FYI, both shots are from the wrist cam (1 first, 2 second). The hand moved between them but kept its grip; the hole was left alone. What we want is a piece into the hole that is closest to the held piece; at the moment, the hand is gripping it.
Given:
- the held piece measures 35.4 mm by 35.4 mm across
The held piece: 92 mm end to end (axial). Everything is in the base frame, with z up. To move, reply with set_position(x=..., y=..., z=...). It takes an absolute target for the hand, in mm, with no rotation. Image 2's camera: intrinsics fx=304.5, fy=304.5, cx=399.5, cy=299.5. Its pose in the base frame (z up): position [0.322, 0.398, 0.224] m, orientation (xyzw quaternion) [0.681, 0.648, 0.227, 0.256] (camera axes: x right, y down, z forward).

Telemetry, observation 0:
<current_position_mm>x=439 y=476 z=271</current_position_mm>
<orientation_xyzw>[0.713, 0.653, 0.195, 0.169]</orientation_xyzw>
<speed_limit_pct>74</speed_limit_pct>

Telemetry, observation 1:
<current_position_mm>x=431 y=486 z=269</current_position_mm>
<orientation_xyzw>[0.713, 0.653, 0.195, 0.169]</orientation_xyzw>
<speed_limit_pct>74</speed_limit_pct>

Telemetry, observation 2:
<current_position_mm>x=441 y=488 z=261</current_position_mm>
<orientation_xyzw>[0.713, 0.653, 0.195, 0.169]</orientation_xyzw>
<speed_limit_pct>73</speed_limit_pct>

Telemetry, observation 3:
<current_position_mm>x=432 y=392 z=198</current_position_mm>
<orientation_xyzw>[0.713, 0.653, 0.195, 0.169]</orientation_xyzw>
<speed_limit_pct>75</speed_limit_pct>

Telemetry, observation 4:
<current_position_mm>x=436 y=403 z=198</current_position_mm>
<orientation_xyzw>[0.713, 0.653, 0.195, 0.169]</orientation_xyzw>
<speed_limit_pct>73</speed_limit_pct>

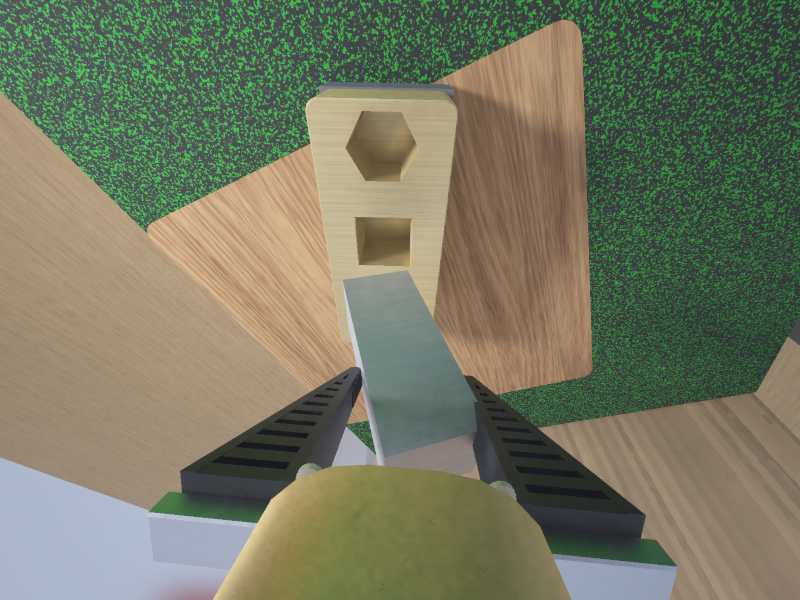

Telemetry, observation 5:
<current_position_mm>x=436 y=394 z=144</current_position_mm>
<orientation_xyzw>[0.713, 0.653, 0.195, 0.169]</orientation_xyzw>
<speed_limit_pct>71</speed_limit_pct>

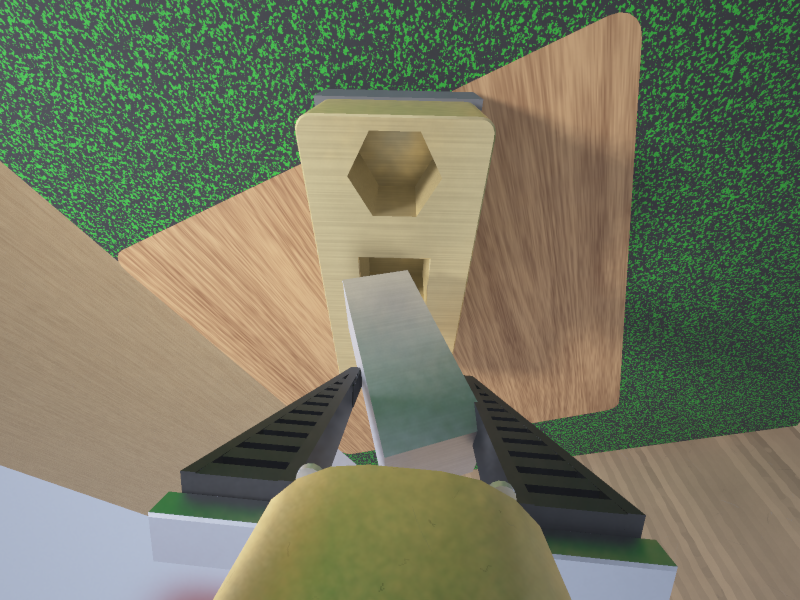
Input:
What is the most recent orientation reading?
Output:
[0.713, 0.653, 0.195, 0.169]
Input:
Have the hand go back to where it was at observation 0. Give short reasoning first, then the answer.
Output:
Now at x=436 y=394 z=144
Move by x=3 y=82 z=127
x: 436 + 3 = 439
y: 394 + 82 = 476
z: 144 + 127 = 271
So: set_position(x=439, y=476, z=271)
